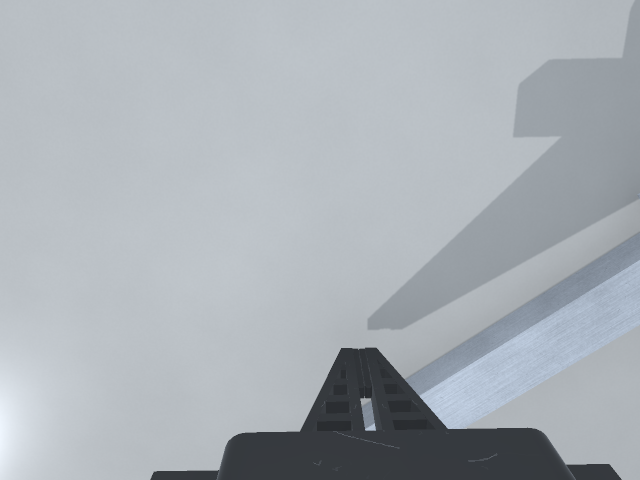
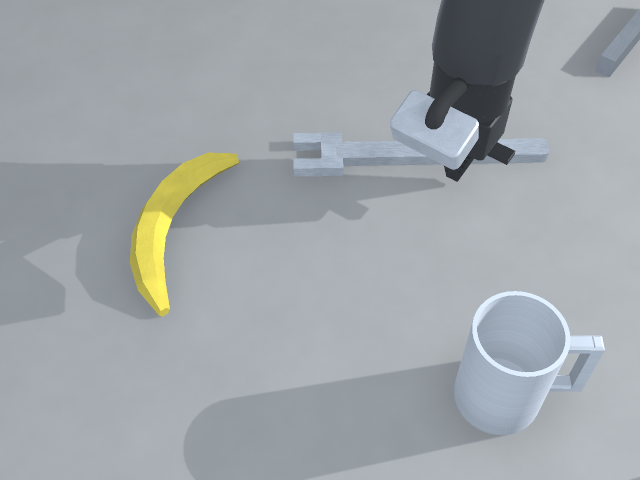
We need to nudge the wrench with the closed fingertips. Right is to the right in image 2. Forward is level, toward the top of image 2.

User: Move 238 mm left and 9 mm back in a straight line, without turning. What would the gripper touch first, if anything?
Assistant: The banana
